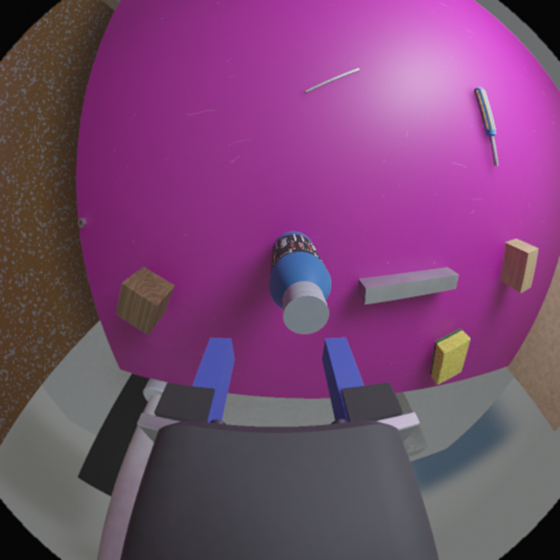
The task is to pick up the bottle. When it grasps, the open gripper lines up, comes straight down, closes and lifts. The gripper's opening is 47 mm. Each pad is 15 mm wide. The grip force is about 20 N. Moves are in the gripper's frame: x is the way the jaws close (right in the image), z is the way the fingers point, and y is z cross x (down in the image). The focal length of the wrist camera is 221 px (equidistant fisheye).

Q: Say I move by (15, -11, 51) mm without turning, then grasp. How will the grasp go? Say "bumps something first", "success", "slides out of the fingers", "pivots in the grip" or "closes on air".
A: success

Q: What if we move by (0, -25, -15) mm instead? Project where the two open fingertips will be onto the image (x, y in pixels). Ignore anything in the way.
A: (219, 326) and (336, 326)

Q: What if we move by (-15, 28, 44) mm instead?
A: (227, 337) and (288, 338)

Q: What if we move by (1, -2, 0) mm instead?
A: (234, 345) and (325, 344)

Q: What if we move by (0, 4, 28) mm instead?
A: (241, 324) and (315, 324)

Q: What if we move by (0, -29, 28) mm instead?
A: (236, 276) and (319, 276)

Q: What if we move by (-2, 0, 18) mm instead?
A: (235, 328) and (314, 328)

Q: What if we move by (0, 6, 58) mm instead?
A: (246, 302) and (309, 302)

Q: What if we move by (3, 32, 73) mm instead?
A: (254, 319) and (308, 319)
